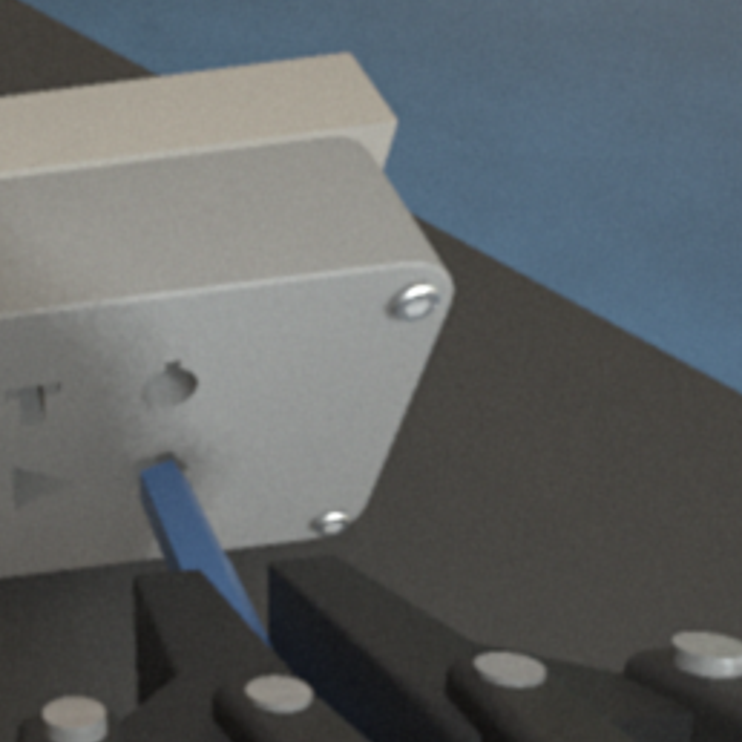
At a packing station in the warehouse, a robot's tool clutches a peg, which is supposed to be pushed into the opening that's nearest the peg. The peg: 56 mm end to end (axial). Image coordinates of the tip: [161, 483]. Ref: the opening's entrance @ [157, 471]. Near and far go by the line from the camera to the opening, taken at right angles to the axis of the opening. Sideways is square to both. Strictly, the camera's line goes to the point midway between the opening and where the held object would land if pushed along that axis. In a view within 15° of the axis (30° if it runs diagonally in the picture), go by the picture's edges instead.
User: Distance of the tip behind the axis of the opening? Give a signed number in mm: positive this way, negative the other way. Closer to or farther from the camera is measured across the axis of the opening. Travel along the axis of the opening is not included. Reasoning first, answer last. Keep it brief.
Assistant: Tip at [161, 483], opening at [157, 471]
Gap along the axis ≈ 2.4 mm
Pushed straight in, it lands at [157, 470]
Its miss has a component of 0.6 px toward the viewer
Scale that way ≈ 4.2 px/mm
Offset = 0.6 / 4.2 = 0.1 mm
=> -0.1
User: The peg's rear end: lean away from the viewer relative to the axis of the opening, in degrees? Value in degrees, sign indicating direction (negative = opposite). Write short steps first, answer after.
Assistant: If it were straight, the peg would be seen about 53° from end-on
It's seen about 33° from end-on
Its rear end leans 53 - 33 = 20° toward the viewer, so its tip points away from the viewer
=> -20
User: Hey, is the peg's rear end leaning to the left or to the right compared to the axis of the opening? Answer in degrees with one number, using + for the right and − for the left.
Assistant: +4
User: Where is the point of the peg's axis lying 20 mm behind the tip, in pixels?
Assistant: [197, 561]
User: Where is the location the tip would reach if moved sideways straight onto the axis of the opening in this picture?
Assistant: [161, 484]
